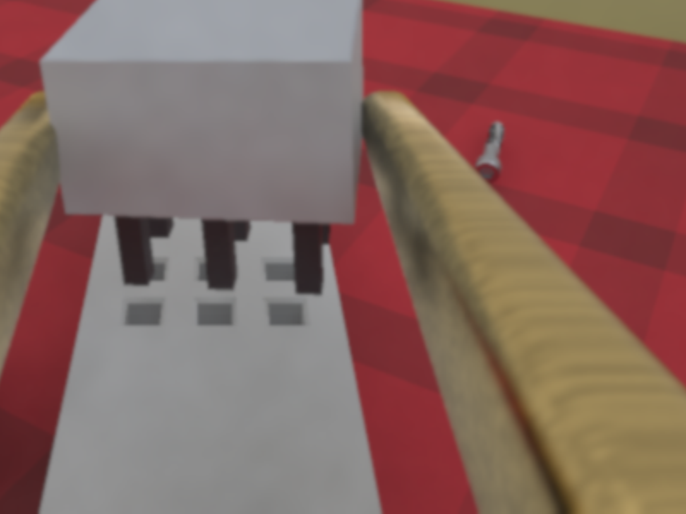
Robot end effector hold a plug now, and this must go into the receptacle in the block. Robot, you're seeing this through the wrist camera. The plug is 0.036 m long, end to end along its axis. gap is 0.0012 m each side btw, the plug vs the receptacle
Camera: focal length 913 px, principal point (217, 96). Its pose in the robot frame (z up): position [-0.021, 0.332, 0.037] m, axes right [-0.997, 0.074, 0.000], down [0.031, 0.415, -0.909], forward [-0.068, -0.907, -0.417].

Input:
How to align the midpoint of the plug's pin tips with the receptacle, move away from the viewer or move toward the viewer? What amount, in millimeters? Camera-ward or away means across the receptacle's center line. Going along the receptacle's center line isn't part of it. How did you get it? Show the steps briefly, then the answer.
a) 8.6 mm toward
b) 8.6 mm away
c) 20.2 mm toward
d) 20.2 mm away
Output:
Bottom at (230, 257), receptacle at (215, 289)
Gap along the axis ≈ 20.6 mm
Pushed straight in, it lands at (229, 369)
Its miss has a component of 79.7 px toward the viewer
Scale that way ≈ 3.95 px/mm
Offset = 79.7 / 3.95 = 20.2 mm
Final answer: d
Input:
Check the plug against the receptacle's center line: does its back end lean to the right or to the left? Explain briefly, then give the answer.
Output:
Bottom at (230, 257)
30 mm back along its center line: (214, 65)
If it were straight, that would be at (231, 65)
The difference has a component of 17.5 px to the left
At about 7.66 px/mm, that's 17.5 / 7.66 = 2.3 mm
Its back end leans asin(2.3 / 30) = 4° that way, so its bottom points to the right
Final answer: left
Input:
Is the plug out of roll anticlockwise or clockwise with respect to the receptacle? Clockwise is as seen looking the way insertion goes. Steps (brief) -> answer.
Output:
Across its bottom, its midline runs from (138, 253) to (326, 261)
Matched to the receptacle, that would run from (135, 263) to (326, 251)
So it's rolled about 11° clockwise
Final answer: clockwise
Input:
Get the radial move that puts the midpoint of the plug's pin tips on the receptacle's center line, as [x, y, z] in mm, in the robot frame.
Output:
[0.8, -20.3, 0.0]
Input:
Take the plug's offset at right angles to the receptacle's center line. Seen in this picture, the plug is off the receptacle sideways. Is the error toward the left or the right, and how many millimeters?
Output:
Toward the right, 2.4 mm
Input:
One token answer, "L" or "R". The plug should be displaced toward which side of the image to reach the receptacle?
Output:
L
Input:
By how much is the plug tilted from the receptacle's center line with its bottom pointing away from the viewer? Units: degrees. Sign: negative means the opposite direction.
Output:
0
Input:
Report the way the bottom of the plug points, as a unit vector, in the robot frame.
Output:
[-0.08, 0.01, -1.00]
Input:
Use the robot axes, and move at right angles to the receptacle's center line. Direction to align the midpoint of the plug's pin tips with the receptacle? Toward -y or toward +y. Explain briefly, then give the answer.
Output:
Move to the right ≈ -2.4 mm, along [-1.00, 0.08, 0.00]
Move away from the viewer ≈ 20.2 mm, along [-0.08, -1.00, 0.00]
y: -2.4 × 0.08 + 20.2 × -1.0 = -20.4 mm
Final answer: -y
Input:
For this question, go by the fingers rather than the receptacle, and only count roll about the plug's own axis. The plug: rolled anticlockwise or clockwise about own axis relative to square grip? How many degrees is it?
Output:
clockwise, 11 deg
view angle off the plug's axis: 56 deg
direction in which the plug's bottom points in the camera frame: [0.08, 0.91, 0.41]
